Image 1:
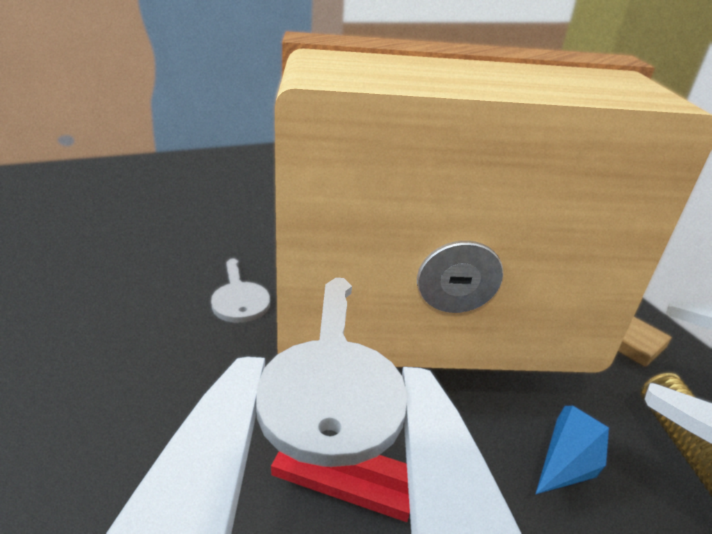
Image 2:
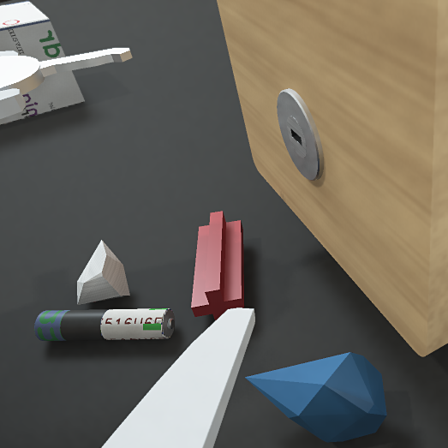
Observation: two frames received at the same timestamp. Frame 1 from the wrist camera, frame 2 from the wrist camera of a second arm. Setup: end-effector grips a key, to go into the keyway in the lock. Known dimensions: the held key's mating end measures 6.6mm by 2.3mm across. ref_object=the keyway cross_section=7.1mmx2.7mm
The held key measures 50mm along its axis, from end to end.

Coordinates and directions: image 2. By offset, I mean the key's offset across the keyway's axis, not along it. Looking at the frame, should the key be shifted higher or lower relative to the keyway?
Lower

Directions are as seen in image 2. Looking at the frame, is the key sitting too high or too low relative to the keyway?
Too high

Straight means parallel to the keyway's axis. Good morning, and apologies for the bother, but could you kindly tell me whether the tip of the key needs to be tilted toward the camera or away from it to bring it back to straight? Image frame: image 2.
Away

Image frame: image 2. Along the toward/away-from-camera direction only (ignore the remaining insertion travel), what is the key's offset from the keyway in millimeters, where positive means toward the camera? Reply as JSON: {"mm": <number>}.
{"mm": -29}

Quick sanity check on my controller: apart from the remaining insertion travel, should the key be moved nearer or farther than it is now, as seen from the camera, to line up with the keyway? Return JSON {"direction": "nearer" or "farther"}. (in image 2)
{"direction": "nearer"}
